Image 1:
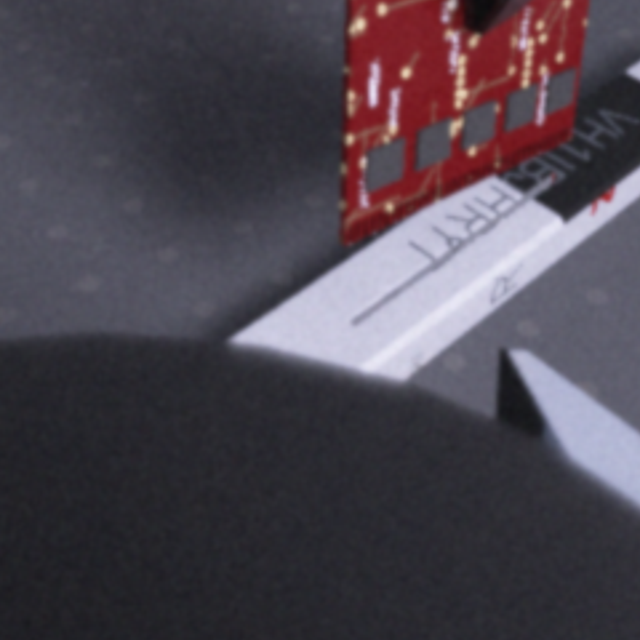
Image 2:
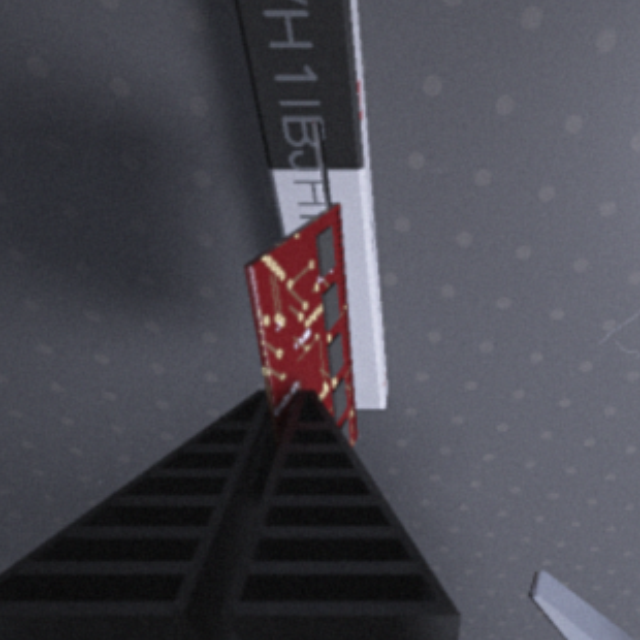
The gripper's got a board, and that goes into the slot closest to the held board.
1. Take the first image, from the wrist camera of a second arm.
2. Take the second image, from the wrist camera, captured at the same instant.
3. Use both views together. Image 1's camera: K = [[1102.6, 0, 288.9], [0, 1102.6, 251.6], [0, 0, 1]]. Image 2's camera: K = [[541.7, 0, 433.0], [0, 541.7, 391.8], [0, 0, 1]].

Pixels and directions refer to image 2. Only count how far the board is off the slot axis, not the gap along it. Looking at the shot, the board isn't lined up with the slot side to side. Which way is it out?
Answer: Right

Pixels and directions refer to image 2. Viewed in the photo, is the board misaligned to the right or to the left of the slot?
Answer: Right

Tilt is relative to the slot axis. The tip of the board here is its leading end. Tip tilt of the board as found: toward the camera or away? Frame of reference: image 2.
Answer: As found, the tip is tilted 6° away from the camera.

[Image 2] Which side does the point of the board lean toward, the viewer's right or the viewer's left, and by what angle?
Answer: The viewer's right, 14°

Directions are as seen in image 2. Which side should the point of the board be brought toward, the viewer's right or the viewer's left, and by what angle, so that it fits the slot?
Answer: The viewer's left, 14°

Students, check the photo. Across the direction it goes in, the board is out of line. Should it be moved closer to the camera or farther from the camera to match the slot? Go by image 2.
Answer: Closer

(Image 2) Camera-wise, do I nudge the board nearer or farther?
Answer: nearer
